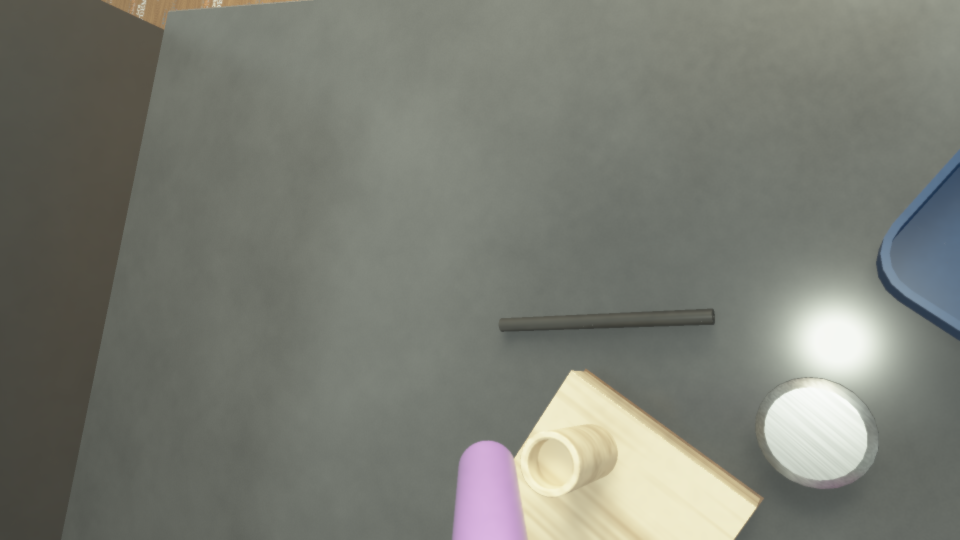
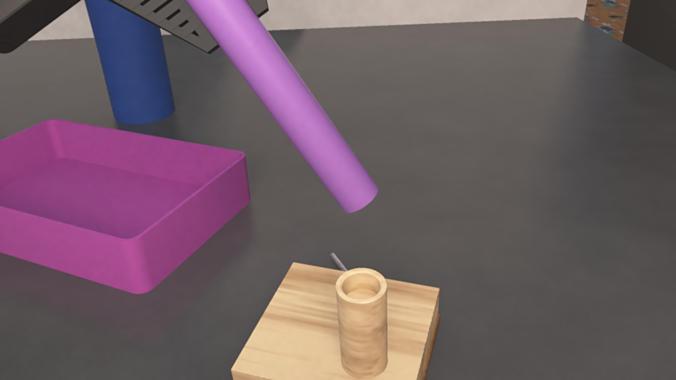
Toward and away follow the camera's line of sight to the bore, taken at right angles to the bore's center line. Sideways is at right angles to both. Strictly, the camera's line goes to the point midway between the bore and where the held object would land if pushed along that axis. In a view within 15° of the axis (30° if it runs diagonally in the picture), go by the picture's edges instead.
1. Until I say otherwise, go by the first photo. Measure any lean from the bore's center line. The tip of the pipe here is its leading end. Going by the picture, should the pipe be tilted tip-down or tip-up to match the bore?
tip-down
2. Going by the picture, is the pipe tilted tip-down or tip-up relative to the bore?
tip-up
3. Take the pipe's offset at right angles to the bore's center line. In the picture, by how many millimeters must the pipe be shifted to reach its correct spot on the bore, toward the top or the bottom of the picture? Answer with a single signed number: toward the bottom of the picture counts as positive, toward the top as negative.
+3.6 mm
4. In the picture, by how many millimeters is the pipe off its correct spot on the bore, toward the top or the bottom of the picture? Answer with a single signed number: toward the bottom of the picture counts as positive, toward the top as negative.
-3.6 mm
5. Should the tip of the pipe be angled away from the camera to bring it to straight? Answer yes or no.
no
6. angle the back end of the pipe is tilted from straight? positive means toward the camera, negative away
+23°
